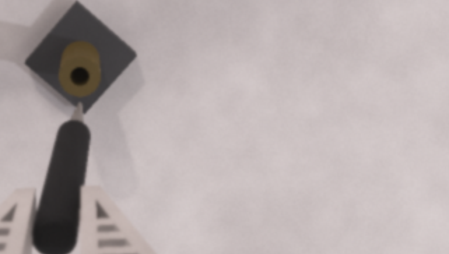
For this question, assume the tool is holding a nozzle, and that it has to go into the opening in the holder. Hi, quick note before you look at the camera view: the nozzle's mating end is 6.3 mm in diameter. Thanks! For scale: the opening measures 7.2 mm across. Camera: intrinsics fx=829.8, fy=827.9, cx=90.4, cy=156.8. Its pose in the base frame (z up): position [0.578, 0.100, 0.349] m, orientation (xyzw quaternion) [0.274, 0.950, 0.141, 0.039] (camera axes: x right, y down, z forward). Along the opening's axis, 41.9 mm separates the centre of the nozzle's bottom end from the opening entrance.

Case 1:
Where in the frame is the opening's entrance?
[79, 76]
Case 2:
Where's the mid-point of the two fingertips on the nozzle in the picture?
[58, 196]
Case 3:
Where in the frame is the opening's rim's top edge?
[79, 66]
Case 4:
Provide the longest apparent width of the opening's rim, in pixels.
19 px
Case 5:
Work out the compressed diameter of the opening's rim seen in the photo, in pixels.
19 px
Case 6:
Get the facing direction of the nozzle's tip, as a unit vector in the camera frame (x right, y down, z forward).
[0.04, -0.33, 0.94]
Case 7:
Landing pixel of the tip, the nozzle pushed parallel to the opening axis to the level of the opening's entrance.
[81, 78]
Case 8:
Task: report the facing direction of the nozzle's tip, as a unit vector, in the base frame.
[-0.06, -0.02, -1.00]
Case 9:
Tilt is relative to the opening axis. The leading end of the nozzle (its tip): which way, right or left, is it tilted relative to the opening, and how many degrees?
Right, 2°
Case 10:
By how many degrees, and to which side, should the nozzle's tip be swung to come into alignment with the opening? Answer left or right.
2 degrees, left
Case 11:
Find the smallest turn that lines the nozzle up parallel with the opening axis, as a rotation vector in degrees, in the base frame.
[1, -3, 0]
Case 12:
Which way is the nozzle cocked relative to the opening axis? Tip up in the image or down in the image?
up
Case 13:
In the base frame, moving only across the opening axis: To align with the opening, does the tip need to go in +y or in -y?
-y
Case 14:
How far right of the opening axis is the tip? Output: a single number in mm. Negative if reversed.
0
